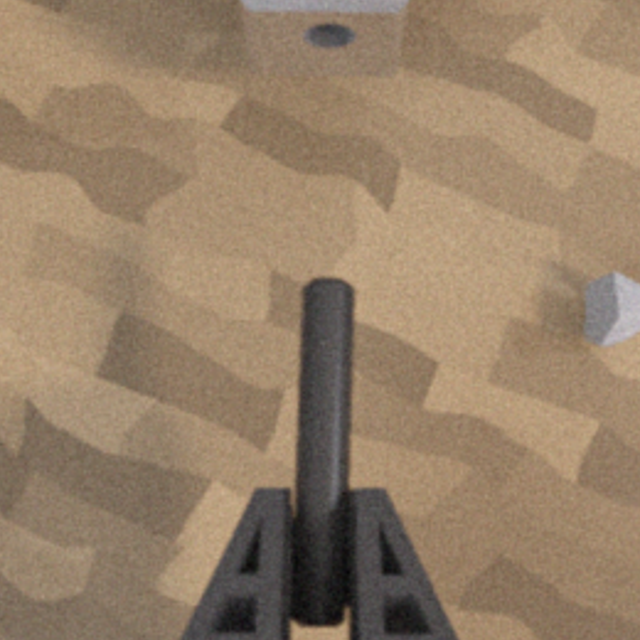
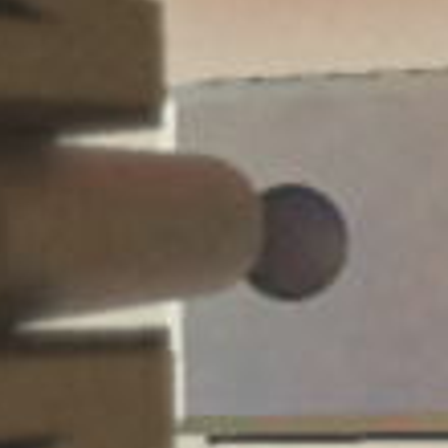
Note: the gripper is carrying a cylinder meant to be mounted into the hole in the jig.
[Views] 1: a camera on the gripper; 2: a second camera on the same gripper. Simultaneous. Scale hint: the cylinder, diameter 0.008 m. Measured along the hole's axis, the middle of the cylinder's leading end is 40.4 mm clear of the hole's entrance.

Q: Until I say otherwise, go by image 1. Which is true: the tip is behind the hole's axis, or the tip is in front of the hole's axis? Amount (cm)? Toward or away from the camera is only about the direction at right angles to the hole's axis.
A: 0.2 cm behind
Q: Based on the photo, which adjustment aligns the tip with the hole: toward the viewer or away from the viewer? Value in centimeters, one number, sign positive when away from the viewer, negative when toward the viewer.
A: -0.2
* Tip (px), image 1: (329, 282)
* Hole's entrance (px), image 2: (290, 242)
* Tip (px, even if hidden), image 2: (199, 225)
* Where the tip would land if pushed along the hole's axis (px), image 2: (313, 235)
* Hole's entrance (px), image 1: (329, 36)
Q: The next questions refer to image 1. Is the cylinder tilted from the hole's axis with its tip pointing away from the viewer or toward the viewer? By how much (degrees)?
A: 1° away
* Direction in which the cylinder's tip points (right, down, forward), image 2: [0.28, -0.02, 0.96]
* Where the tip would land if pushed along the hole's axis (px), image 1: (332, 41)
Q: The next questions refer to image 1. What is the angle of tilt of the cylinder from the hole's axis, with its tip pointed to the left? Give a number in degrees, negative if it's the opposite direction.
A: -1
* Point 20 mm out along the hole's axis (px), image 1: (327, 150)
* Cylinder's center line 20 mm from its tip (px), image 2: (107, 228)
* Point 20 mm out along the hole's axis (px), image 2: (237, 238)
